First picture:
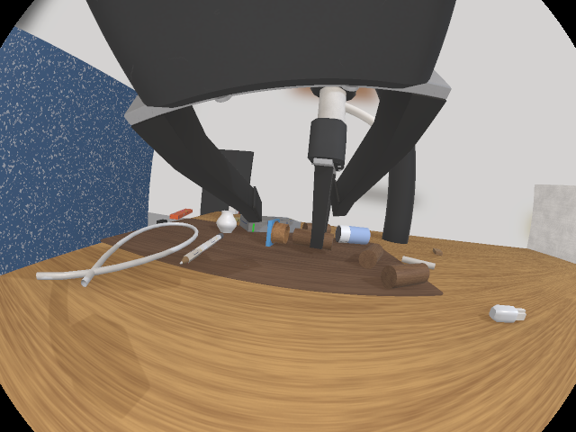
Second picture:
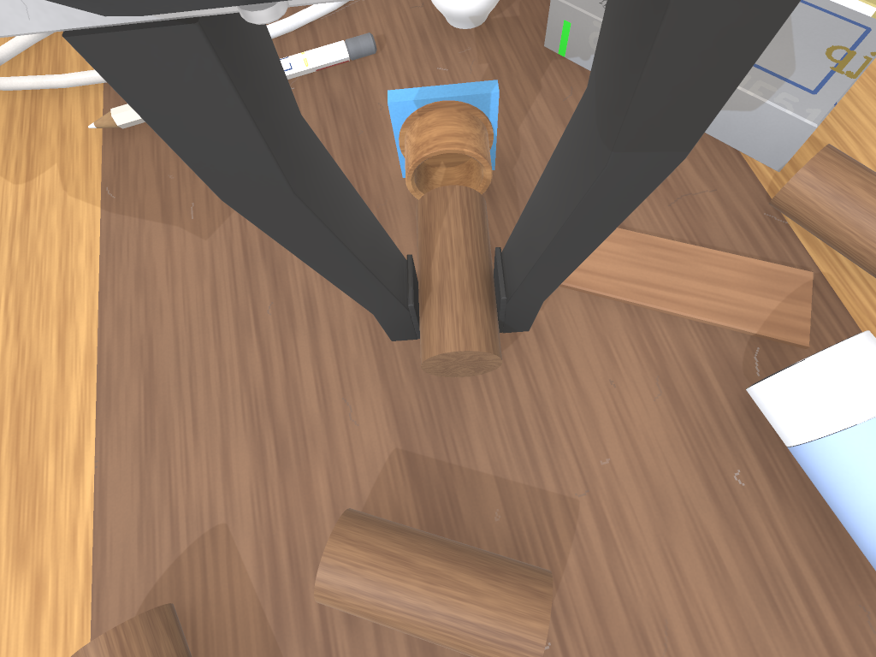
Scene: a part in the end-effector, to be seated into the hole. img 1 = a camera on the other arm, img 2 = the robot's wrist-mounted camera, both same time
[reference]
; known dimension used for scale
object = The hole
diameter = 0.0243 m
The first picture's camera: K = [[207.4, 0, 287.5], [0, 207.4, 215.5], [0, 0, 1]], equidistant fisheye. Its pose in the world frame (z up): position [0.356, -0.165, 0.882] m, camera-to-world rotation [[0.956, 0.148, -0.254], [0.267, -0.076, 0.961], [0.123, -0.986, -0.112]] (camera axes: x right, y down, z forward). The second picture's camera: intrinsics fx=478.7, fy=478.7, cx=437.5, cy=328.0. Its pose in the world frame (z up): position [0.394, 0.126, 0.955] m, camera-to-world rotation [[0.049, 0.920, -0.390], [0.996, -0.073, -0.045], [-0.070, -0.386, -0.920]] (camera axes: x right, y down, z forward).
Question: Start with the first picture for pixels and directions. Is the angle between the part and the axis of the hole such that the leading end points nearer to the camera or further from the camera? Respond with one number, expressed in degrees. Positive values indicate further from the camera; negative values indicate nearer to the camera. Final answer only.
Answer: 0
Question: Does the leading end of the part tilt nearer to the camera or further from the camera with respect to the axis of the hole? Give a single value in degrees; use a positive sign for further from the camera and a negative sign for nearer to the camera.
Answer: 0
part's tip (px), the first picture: (294, 235)
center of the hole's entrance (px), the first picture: (286, 234)
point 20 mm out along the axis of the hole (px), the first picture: (299, 236)
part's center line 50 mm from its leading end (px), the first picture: (328, 241)
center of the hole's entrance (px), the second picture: (449, 180)
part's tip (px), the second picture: (451, 208)
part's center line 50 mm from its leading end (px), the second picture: (460, 345)
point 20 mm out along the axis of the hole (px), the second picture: (452, 228)
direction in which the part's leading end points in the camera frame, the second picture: [-0.04, -0.92, 0.39]
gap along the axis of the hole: 12 mm
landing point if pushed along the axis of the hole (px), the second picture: (449, 180)
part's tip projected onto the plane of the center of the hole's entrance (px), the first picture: (286, 234)
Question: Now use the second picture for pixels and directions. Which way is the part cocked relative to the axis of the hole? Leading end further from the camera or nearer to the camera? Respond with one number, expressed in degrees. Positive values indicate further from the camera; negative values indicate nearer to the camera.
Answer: 0
